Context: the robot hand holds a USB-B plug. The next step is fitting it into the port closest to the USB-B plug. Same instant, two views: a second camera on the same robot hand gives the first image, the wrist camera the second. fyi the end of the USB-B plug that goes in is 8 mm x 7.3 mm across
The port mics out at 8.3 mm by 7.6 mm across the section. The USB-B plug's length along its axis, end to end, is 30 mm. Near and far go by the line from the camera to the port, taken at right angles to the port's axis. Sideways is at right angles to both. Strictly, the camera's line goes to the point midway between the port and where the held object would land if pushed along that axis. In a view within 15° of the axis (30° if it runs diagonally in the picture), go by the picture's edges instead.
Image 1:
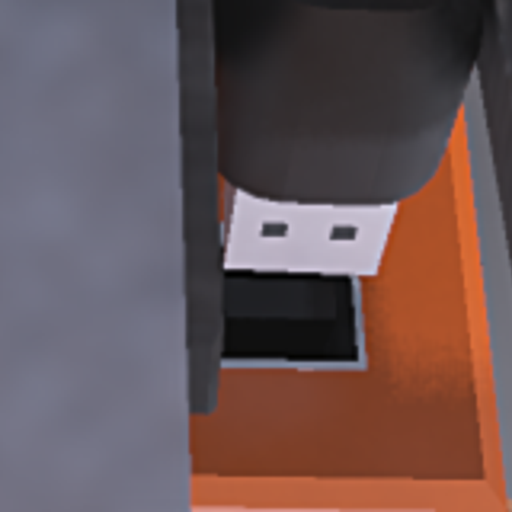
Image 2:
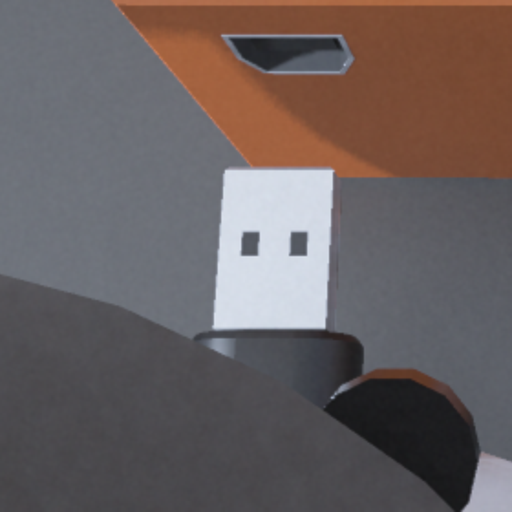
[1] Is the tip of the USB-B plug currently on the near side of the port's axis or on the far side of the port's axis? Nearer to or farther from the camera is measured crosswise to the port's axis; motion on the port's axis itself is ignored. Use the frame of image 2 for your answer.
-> far side
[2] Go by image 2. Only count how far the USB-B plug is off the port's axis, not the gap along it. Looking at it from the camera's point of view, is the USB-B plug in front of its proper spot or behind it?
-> behind
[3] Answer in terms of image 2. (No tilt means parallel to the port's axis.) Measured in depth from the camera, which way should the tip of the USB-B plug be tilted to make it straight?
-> Away from the camera
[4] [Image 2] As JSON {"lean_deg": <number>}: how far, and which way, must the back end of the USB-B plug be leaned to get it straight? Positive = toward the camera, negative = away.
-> {"lean_deg": 3.5}
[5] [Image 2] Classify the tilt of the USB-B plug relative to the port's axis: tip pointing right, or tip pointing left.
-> left
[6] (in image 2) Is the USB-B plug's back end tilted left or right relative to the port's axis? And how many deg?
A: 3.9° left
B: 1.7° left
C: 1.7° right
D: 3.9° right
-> C
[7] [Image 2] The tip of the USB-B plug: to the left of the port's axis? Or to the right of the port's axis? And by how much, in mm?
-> 0.4 mm right
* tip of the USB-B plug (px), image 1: (296, 208)
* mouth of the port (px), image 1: (281, 294)
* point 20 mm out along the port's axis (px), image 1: (322, 171)
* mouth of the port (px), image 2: (293, 54)
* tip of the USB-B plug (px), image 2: (288, 177)
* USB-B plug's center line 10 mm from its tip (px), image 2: (280, 310)
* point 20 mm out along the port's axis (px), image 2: (269, 314)
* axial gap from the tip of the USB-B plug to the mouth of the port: 9.3 mm
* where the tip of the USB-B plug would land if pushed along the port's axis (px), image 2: (298, 62)
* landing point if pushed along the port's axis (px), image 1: (279, 262)
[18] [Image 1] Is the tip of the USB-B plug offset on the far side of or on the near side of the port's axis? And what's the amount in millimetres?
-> 1.7 mm to the far side
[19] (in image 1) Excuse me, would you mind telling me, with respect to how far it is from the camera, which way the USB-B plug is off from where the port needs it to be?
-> Too far from the camera
